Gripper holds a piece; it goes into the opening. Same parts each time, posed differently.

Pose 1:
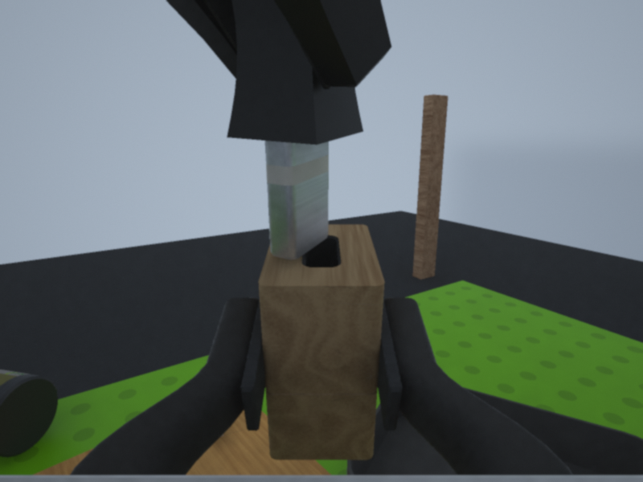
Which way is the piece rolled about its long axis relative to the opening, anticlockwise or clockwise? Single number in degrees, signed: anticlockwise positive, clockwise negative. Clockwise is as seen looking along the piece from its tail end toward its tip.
-28

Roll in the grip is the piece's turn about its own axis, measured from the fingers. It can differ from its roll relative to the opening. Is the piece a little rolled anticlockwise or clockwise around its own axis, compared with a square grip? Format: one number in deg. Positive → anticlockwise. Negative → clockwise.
22

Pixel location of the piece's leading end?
(301, 245)

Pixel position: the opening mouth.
(321, 249)

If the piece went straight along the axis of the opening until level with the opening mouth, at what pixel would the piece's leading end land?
(301, 249)

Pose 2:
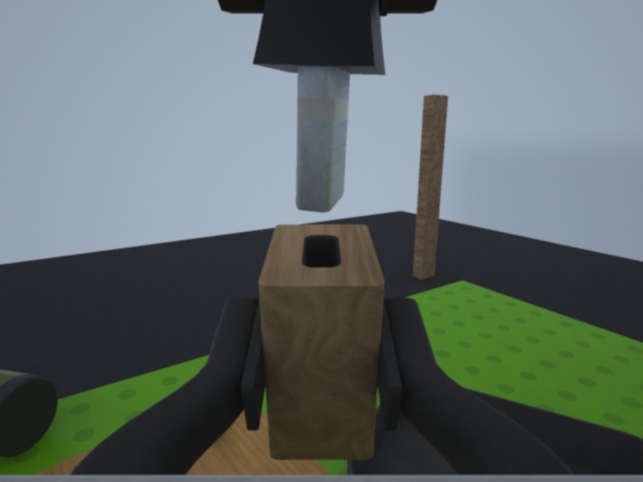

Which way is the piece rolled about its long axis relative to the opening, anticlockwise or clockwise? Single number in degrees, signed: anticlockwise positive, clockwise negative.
-13

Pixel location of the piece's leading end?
(321, 201)

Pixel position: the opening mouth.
(321, 249)

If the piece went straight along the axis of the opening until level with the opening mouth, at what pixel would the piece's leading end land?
(321, 260)
